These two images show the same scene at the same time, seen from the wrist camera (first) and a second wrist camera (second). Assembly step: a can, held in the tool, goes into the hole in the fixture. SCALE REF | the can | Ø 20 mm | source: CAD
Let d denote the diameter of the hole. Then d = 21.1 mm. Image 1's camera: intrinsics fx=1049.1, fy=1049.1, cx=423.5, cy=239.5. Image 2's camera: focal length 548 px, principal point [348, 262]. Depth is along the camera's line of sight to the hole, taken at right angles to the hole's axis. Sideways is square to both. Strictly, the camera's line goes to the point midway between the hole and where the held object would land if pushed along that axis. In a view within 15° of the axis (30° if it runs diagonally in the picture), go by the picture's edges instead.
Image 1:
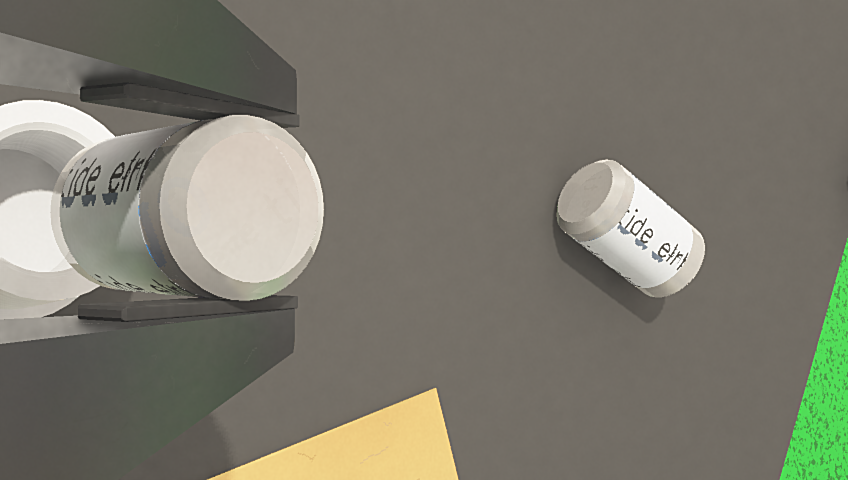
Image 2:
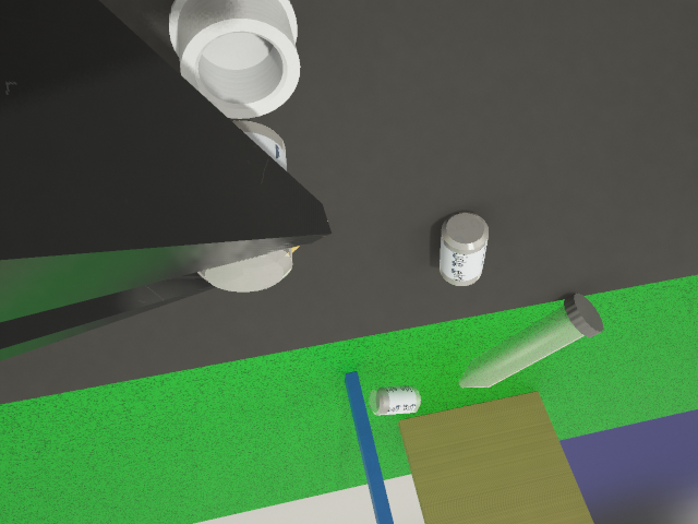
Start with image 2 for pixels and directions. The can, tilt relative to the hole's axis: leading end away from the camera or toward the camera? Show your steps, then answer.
If it were straight, the can would be seen about 44° from end-on
It's seen about 48° from end-on
Its tail end leans 48 - 44 = 4° away from the camera, so its leading end points toward the camera
Answer: Toward

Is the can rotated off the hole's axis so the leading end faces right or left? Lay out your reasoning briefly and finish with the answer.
Leading end at [242, 144]
30 mm back along its center line: [244, 252]
If it were straight, that would be at [258, 245]
The difference has a component of 15.8 px left
At about 4.82 px/mm, that's 15.8 / 4.82 = 3.3 mm
Its tail end leans asin(3.3 / 30) = 6° that way, so its leading end points right
Answer: Right

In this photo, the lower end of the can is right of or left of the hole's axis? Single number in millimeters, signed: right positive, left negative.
-2.6

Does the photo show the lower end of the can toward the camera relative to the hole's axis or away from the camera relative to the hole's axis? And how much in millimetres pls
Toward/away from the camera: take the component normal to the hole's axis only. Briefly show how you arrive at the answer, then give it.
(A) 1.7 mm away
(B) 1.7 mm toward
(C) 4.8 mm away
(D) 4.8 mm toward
Image 2: leading end at [242, 144], hole at [241, 72]
Image 1: leading end at [120, 213], hole at [47, 199]
Let g be the gap along the axis, d the offset away from image 2's camera, and s the offset to the right in image 2
s ≈ -2.6 mm
In image 2 it looks 15.9 mm out along the axis: 0.61 g + 0.8 d + 0.01 s = 15.9
In image 1 it looks 5.5 mm across the axis (down is positive): 0.89 d - 0.46 s = 5.5
Solving: g = 19.8 mm, d = 4.8 mm
Answer: C
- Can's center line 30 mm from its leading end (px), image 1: [231, 208]
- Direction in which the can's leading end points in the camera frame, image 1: [-0.63, 0.00, 0.77]
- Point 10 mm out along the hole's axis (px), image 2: [246, 99]
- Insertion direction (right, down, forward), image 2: [-0.22, -0.82, 0.53]
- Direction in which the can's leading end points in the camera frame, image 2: [-0.10, -0.87, 0.48]
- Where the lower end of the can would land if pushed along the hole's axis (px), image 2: [234, 89]
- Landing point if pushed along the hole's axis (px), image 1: [63, 233]

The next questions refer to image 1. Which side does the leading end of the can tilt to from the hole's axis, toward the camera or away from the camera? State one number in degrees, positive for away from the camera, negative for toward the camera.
3

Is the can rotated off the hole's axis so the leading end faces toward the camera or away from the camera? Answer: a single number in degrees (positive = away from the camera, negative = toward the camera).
3
